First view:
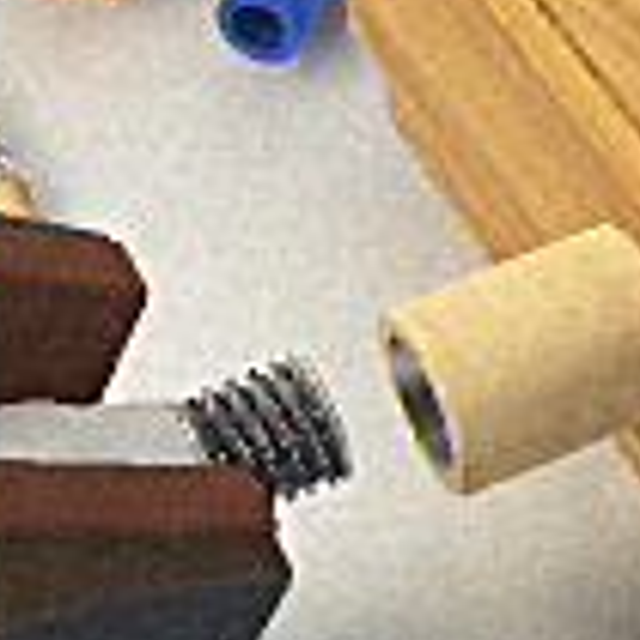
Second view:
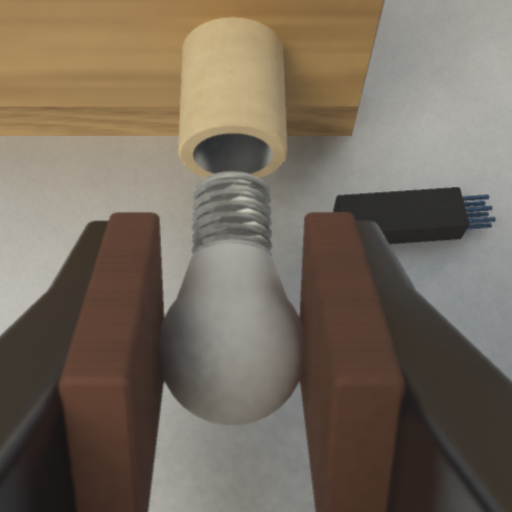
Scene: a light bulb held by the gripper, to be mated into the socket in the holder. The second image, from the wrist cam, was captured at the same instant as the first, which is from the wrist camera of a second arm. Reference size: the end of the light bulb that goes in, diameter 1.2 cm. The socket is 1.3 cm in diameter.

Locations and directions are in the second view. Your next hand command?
Move the light bulb 3.5 mm away from the viewer. Then guide it straight in.
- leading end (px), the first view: (326, 415)
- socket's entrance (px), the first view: (420, 406)
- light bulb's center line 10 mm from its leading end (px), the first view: (215, 459)
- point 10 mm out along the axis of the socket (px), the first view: (315, 448)
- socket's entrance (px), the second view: (232, 155)
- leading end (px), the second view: (231, 189)
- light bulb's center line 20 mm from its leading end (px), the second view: (231, 313)
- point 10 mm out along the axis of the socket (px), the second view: (232, 209)
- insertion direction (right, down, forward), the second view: [0.00, -0.87, 0.50]
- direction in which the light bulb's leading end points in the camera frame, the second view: [0.00, -0.87, 0.50]
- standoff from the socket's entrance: 8.5 mm
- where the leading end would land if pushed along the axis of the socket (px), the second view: (231, 143)
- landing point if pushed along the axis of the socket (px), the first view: (416, 379)
